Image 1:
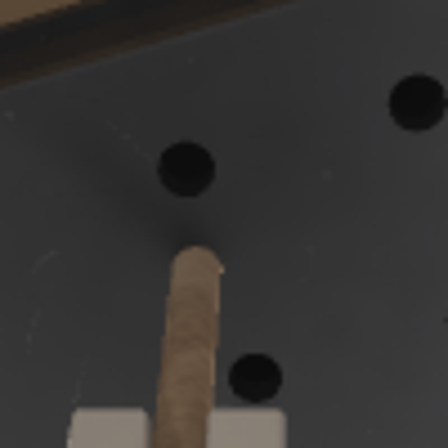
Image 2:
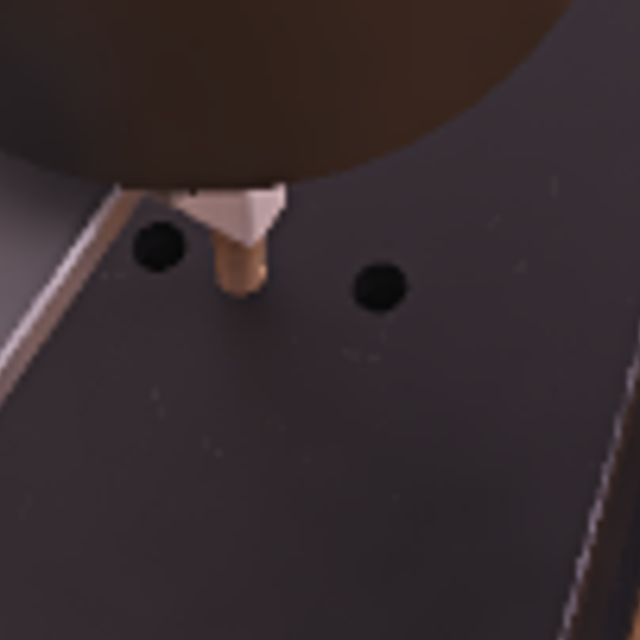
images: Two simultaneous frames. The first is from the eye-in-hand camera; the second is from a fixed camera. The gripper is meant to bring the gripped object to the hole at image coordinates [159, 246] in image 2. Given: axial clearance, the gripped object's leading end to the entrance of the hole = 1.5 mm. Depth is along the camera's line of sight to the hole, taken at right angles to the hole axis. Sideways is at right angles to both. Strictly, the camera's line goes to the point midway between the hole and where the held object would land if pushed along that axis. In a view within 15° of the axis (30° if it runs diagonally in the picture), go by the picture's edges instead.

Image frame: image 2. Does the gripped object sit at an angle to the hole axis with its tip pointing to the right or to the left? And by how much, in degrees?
Left, 5°

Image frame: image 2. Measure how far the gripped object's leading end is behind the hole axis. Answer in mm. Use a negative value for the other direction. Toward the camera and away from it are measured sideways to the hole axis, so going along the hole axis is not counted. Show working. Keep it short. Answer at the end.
Image 2: tip at [240, 272], hole at [159, 246]
Image 1: tip at [196, 269], hole at [186, 169]
Let g be the gap along the axis, d the offset away from image 2's camera, and s the offset to the right in image 2
s ≈ 6.0 mm
In image 2 it looks -4.5 mm out along the axis: 0.47 g + 0.88 d - 0.01 s = -4.5
In image 1 it looks 8.2 mm out along the axis: 0.3 g - 0.83 d + 0.47 s = 8.2
Solving: g = 1.6 mm, d = -5.9 mm
Answer: -5.9

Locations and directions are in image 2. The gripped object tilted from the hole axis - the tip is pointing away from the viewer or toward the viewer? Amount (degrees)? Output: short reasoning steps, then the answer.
If it were straight, the gripped object would be seen about 28° from end-on
It's seen about 23° from end-on
Its tail end leans 28 - 23 = 5° toward the viewer, so its tip points away from the viewer
Answer: Away, 5°

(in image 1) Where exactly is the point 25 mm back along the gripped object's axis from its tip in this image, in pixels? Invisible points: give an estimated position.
[182, 427]

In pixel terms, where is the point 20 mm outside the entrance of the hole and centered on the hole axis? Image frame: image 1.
[172, 251]

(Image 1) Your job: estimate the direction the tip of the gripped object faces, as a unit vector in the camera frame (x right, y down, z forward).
[0.00, -0.54, 0.84]

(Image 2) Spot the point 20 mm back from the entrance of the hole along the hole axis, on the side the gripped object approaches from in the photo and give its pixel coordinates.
[122, 142]

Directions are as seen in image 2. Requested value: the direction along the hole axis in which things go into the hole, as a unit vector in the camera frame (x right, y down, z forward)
[0.04, 0.52, 0.85]

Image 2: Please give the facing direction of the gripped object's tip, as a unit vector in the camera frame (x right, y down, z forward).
[-0.06, 0.47, 0.88]

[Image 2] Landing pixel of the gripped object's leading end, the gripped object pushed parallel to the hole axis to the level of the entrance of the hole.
[243, 280]

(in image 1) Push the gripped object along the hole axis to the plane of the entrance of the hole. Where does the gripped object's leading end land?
[197, 262]
